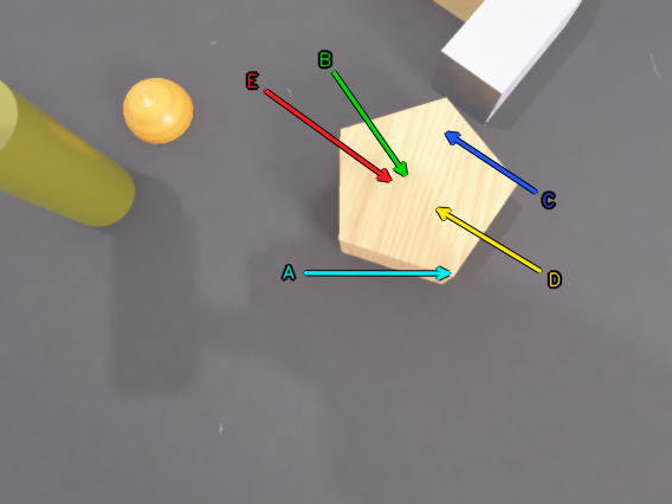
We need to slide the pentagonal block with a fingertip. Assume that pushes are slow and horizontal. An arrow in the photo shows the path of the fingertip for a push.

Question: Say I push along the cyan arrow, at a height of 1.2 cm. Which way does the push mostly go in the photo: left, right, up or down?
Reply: right

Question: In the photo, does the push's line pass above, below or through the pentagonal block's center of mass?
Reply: Below it

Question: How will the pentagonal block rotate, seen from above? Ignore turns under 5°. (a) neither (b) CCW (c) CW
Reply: b
